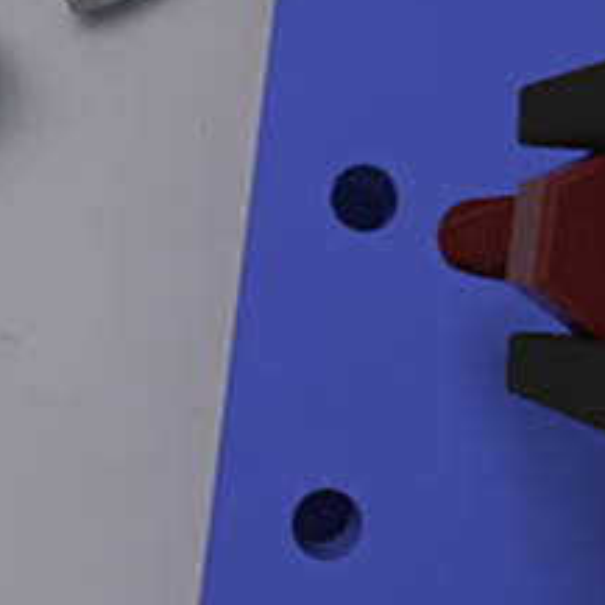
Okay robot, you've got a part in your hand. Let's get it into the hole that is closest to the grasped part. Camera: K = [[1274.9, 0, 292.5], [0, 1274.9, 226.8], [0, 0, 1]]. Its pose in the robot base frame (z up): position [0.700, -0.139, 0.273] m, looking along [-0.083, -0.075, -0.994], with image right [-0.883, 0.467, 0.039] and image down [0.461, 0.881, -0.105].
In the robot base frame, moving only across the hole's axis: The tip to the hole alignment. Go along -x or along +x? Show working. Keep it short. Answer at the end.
Move right ≈ -12.8 mm, along [-0.88, 0.47, 0.00]
Move toward the bottom of the picture ≈ -11.0 mm, along [0.47, 0.88, 0.00]
x: -12.8 × -0.88 + -11.0 × 0.47 = 6.1 mm
=> +x
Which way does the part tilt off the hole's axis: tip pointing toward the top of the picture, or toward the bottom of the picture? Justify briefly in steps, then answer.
Tip at (473, 237)
50 mm back along its center line: (577, 242)
If it were straight, that would be at (551, 194)
The difference has a component of 47.5 px toward the bottom of the picture
At about 8.75 px/mm, that's 47.5 / 8.75 = 5.4 mm
Its rear end leans asin(5.4 / 50) = 6° that way, so its tip points toward the top of the picture
=> up
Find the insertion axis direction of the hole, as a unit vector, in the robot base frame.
[0.00, 0.00, -1.00]
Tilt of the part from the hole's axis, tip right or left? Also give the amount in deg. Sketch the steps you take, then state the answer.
Tip at (473, 237)
50 mm back along its center line: (577, 242)
If it were straight, that would be at (551, 194)
The difference has a component of 25.7 px right
At about 8.73 px/mm, that's 25.7 / 8.73 = 2.9 mm
Its rear end leans asin(2.9 / 50) = 3° that way, so its tip points left
=> 3° left
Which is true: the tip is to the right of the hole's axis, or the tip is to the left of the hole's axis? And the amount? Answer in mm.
12.8 mm right
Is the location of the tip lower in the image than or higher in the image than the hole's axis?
lower
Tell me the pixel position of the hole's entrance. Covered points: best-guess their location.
(364, 197)
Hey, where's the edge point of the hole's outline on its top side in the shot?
(364, 163)
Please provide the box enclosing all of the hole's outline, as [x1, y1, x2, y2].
[330, 163, 399, 232]
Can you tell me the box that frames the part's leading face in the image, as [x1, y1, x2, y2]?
[436, 199, 510, 274]
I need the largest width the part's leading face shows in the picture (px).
75
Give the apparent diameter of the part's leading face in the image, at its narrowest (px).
73
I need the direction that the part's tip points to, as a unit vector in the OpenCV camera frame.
[-0.10, 0.00, 1.00]
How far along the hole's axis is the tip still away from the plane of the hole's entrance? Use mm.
Hard to tell when looking along the axis: roughly 28 to 52 mm. A look from the side would settle it.
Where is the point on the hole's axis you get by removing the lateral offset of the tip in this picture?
(388, 165)
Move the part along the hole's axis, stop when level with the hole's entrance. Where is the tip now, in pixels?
(434, 258)
